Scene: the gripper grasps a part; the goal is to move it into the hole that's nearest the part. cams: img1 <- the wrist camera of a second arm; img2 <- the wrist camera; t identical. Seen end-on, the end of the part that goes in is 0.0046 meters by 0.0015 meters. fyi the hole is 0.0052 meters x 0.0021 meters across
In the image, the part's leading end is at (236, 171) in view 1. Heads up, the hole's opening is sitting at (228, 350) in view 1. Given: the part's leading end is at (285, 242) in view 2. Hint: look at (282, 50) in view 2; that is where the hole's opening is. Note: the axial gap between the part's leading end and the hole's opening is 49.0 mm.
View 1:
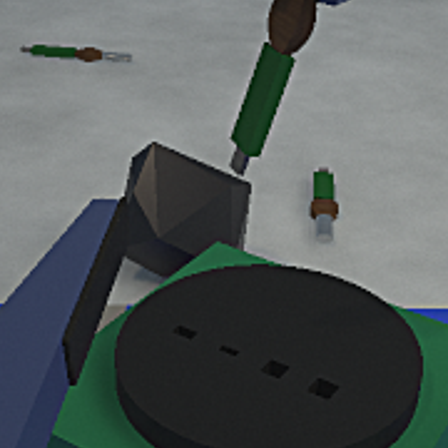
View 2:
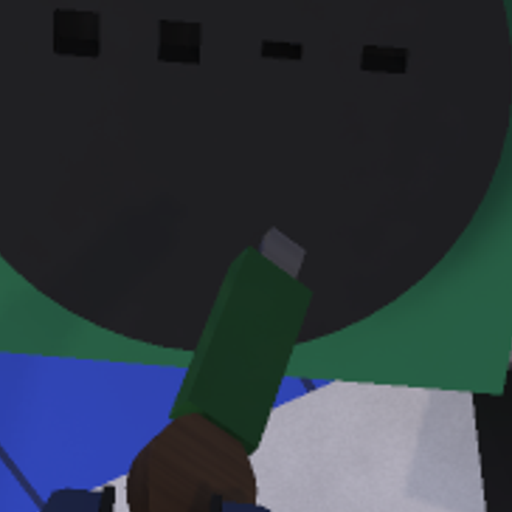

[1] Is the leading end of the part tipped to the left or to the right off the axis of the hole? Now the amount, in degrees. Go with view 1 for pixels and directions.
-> Left, 16°
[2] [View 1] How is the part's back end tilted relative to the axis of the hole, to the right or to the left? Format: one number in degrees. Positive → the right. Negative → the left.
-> 16
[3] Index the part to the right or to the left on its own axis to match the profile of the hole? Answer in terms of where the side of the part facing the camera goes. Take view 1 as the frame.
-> Right
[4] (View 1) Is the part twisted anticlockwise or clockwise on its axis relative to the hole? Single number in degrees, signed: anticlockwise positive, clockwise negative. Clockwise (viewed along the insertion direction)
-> -32
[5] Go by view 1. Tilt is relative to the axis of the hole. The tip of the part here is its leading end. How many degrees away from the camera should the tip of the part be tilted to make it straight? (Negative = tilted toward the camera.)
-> 4°
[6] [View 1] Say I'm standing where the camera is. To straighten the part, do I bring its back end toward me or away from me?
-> Toward
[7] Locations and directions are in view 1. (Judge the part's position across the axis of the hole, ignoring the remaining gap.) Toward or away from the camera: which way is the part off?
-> Away from the camera
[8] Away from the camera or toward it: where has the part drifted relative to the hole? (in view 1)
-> Away from it
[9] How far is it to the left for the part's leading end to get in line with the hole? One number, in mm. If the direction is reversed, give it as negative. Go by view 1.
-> 0
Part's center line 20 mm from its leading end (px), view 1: (265, 91)
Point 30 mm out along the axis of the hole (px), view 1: (233, 248)
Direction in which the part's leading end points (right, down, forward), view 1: [-0.36, 0.86, 0.38]
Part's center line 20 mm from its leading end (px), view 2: (238, 366)
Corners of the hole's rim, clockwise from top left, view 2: (263, 41), (302, 44), (301, 60), (261, 57)
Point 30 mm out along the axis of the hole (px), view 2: (277, 148)
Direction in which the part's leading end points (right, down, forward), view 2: [0.26, -0.72, 0.64]
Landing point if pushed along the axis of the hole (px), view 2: (291, 66)
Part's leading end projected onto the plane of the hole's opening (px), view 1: (228, 344)
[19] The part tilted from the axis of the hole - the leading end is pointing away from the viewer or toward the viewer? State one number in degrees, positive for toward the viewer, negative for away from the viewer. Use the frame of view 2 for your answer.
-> 11
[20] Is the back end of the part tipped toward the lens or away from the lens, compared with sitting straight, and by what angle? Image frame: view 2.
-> Away from the lens, 11°
